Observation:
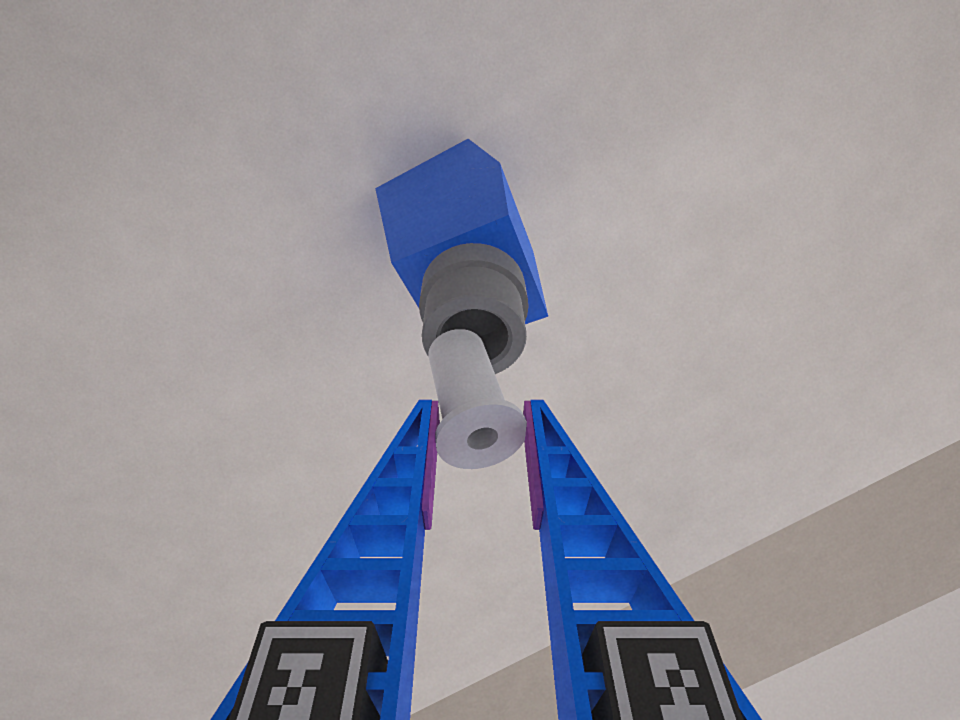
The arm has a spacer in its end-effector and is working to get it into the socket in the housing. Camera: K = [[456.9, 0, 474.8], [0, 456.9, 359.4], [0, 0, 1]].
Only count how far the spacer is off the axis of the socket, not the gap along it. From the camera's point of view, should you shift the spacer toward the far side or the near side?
The near side

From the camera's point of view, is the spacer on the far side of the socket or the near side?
The far side

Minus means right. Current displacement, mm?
5 mm

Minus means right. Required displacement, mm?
-5 mm

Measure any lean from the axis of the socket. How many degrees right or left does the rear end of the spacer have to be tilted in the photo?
12° left.

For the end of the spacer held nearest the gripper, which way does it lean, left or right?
right
